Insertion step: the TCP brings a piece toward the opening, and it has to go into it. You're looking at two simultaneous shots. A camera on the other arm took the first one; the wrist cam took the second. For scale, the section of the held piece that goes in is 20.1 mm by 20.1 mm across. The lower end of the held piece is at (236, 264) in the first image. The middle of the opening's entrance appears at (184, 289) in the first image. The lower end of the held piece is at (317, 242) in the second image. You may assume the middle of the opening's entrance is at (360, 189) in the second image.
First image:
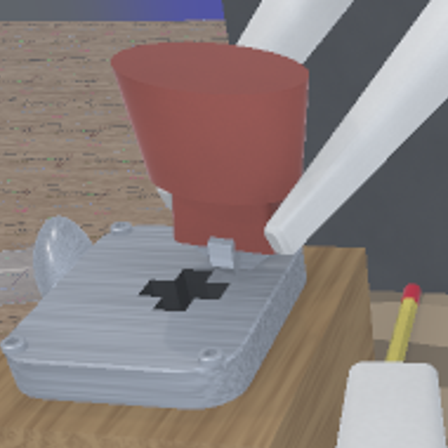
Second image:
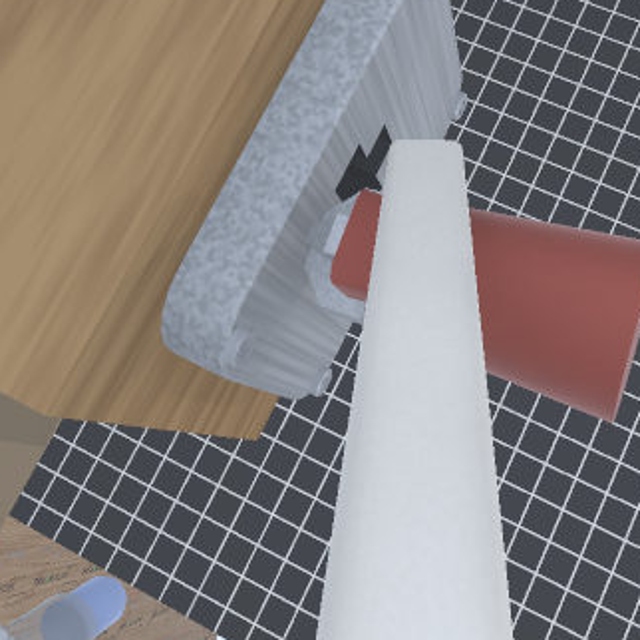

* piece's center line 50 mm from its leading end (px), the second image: (621, 332)
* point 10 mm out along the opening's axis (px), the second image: (410, 211)
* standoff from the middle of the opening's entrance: 1.1 mm
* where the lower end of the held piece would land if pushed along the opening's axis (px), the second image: (311, 239)
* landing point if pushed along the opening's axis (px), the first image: (237, 268)
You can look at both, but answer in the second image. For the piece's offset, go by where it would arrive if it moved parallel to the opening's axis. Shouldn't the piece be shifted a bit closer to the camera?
No
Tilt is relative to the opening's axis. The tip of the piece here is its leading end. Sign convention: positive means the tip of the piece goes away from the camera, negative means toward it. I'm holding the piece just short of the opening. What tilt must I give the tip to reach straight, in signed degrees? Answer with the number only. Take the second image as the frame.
-4.1
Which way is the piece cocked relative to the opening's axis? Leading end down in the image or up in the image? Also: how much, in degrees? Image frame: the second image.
down, 7.4 deg
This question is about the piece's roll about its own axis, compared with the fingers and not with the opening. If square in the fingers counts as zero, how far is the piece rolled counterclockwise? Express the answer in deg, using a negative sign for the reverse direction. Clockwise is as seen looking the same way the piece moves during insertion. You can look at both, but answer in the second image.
24.5
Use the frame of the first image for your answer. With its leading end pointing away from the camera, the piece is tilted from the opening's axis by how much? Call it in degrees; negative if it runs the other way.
8.2
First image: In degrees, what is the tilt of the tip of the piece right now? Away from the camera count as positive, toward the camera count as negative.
+8.2°
